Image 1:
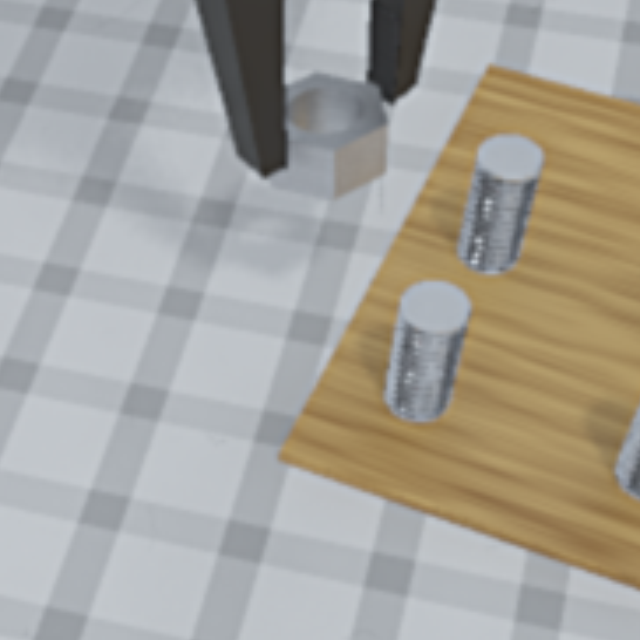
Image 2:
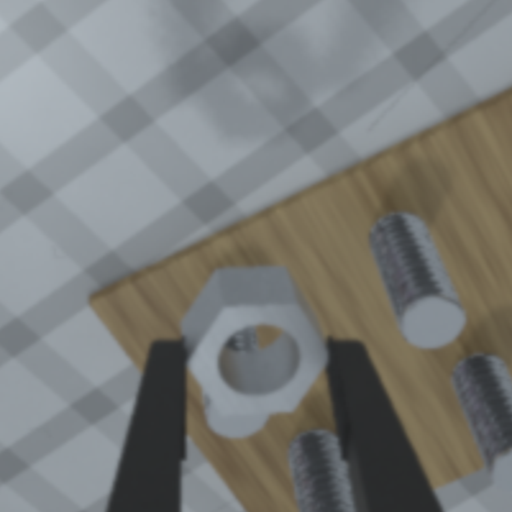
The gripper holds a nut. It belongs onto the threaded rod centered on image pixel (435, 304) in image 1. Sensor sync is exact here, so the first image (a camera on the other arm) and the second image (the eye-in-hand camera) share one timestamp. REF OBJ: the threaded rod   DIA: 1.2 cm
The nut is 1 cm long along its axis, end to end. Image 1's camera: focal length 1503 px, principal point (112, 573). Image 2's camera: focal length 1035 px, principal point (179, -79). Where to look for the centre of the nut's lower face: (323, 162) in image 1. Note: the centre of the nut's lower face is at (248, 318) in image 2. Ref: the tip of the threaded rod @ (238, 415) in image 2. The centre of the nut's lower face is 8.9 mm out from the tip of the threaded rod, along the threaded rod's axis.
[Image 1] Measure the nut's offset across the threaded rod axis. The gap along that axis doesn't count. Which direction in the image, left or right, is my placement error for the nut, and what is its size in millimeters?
Left, 21.8 mm

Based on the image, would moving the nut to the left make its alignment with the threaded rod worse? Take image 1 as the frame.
Yes

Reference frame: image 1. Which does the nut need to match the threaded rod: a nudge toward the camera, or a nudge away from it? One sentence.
It needs a nudge toward the camera.

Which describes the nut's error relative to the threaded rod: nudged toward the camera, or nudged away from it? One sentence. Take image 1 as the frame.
It's nudged away from the camera.

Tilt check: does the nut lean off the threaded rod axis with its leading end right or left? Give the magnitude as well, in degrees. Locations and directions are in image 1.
right, 4°
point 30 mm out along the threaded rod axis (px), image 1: (463, 164)
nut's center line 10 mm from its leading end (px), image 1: (324, 111)
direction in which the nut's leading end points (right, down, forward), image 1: [0.09, 0.62, 0.78]
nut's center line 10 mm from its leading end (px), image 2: (258, 359)
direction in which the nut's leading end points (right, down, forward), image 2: [-0.09, -0.26, 0.96]
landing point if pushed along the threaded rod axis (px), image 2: (242, 280)
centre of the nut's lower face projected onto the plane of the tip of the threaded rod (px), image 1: (319, 201)

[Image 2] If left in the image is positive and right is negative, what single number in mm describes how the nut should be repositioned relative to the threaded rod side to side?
+4.4 mm

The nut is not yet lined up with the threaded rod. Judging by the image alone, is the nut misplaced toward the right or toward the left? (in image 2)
Toward the right
